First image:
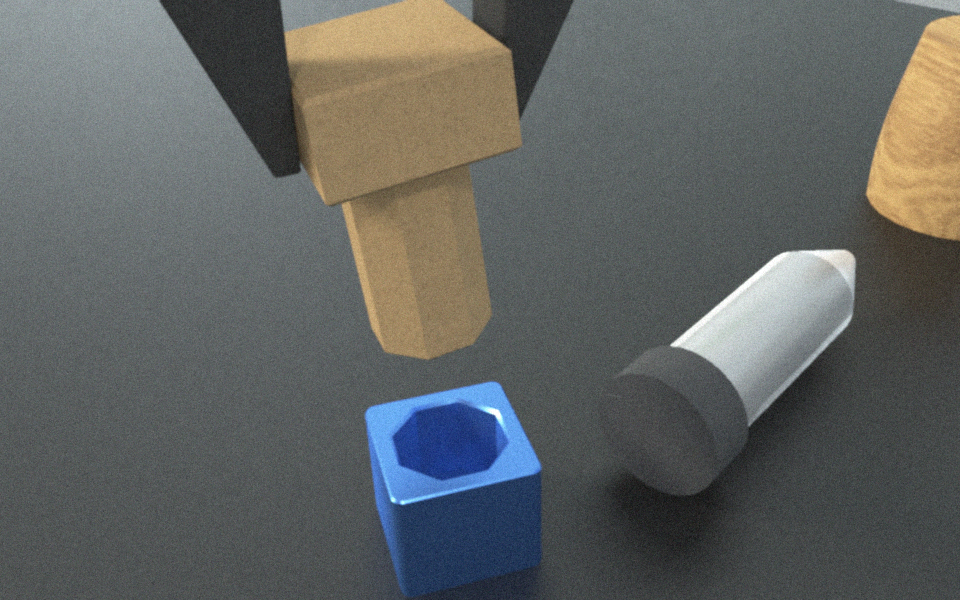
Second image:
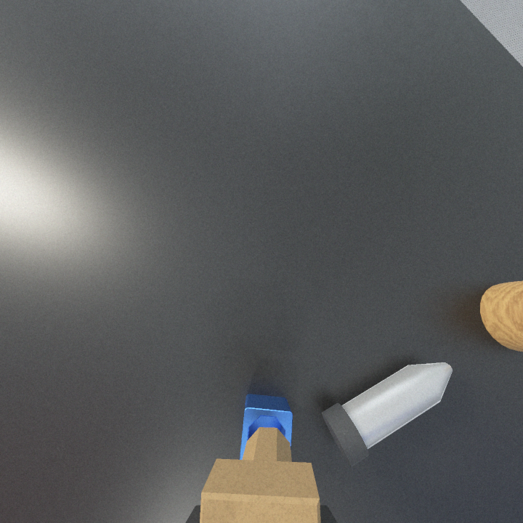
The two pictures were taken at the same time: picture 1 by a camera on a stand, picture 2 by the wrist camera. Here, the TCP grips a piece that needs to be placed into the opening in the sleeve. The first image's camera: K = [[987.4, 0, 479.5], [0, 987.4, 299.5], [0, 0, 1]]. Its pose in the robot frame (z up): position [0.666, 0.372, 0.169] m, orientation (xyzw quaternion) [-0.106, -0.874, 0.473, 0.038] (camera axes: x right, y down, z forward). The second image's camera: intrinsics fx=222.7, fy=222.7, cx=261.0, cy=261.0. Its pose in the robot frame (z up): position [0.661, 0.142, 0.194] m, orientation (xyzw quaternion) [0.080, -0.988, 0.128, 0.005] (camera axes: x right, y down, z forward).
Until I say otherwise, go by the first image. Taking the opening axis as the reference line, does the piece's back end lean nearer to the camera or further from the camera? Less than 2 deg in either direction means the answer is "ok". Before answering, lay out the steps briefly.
If it were straight, the piece would be seen about 55° from end-on
It's seen about 54° from end-on
Its back end leans 55 - 54 = 1° nearer to the camera, so its tip points further from the camera
Final answer: ok
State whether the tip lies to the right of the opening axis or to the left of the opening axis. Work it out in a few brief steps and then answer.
Tip at x=432, y=326, opening at x=449, y=437
Gap along the axis ≈ 25.9 mm
Pushed straight in, it lands at x=439, y=423
Its miss has a component of 9.4 px to the left
Scale that way ≈ 4.63 px/mm
Offset = 9.4 / 4.63 = 2.0 mm
Final answer: left
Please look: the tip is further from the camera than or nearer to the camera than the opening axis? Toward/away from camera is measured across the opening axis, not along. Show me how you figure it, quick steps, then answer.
The first image: tip at x=432, y=326, opening at x=449, y=437
The second image: tip at x=268, y=451, opening at x=266, y=437
Let g be the gap along the axis, d the offset away from the first image's camera, and s the offset to the right in the first image
s ≈ -2.0 mm
In the first image it looks 22.7 mm out along the axis: 0.75 g + 0.66 d = 22.7
In the second image it looks 5.6 mm out along the axis: 0.41 g - 0.83 d + 0.37 s = 5.6
Solving: g = 25.8 mm, d = 5.1 mm
Final answer: further
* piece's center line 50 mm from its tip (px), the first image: x=387, y=98
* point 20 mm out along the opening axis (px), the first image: x=445, y=362
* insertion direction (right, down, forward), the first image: [0.03, 0.84, 0.55]
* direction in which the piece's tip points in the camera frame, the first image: [0.13, 0.81, 0.57]
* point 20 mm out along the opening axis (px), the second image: x=268, y=456
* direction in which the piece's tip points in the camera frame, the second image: [0.07, 0.26, 0.96]
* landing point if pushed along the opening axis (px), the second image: x=266, y=428
